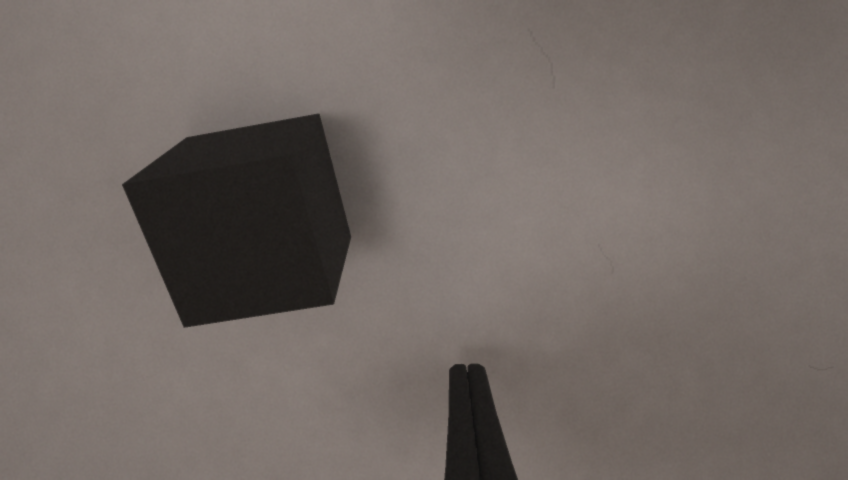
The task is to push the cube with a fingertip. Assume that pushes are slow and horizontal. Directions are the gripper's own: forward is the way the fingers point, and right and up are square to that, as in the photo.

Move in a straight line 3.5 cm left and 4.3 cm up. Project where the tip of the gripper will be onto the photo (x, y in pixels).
(279, 192)

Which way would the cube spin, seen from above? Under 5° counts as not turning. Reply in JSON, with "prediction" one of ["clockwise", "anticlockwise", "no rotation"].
{"prediction": "anticlockwise"}

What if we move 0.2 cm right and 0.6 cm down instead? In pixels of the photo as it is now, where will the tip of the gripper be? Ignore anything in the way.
(477, 391)

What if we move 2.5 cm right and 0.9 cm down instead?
(579, 400)
